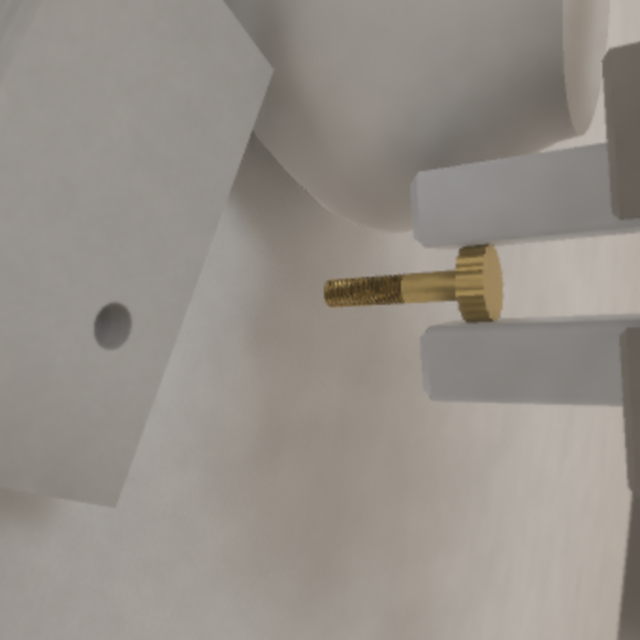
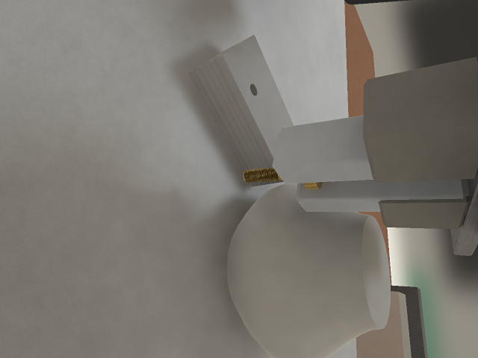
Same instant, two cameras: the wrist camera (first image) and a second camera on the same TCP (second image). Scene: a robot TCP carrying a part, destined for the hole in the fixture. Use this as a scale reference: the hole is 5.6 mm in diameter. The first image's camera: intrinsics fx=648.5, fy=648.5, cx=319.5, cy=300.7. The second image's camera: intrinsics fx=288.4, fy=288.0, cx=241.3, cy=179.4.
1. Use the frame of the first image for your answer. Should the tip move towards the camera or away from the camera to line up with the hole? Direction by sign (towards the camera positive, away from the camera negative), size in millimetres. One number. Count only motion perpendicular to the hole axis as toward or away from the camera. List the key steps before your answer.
The first image: tip at (329, 293), hole at (113, 326)
The second image: tip at (246, 176), hole at (253, 89)
Let g be the gap along the axis, d the offset away from the first image's camera, and s the offset downward in the first image
s ≈ -8.4 mm
In the first image it looks 33.8 mm out along the axis: 0.68 g + 0.73 d + 0.06 s = 33.8
In the second image it looks -13.8 mm out along the axis: 0.87 g - 0.42 d - 0.24 s = -13.8
Solving: g = 3.1 mm, d = 44.1 mm
=> 44.1

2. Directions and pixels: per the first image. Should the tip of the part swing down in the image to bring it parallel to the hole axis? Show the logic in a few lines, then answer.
Tip at (329, 293)
20 mm back along its center line: (441, 286)
If it were straight, that would be at (440, 305)
The difference has a component of 19.5 px up in the image
At about 6.39 px/mm, that's 19.5 / 6.39 = 3.1 mm
Its back end leans asin(3.1 / 20) = 9° that way, so its tip points down in the image
=> no

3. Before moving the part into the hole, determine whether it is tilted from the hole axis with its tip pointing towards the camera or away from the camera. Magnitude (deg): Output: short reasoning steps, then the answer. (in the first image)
Tip at (329, 293)
20 mm back along its center line: (441, 286)
If it were straight, that would be at (440, 305)
The difference has a component of 0.2 px away from the camera
At about 2.23 px/mm, that's 0.2 / 2.23 = 0.1 mm
Its back end leans asin(0.1 / 20) = 0° that way
=> 0 degrees

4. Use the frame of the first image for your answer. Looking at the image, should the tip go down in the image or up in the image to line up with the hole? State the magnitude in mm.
down, 8.4 mm
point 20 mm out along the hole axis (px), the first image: (252, 350)
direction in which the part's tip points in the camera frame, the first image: [-0.87, 0.05, 0.49]
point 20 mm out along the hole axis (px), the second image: (293, 74)
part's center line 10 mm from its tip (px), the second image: (269, 174)
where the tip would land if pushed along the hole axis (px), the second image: (239, 177)
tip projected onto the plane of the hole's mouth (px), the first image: (314, 292)

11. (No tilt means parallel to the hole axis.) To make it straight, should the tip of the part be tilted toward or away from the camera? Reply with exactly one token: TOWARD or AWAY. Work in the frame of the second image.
AWAY

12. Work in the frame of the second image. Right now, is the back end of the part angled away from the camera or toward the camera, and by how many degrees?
Away from the camera, 5 degrees

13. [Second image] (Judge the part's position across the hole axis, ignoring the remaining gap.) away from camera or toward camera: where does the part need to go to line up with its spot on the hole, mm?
away from camera, 29.7 mm

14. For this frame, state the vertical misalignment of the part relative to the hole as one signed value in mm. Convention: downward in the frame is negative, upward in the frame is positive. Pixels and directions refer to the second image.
-33.3 mm

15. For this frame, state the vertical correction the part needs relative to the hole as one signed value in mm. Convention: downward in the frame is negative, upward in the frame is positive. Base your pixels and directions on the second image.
+33.3 mm
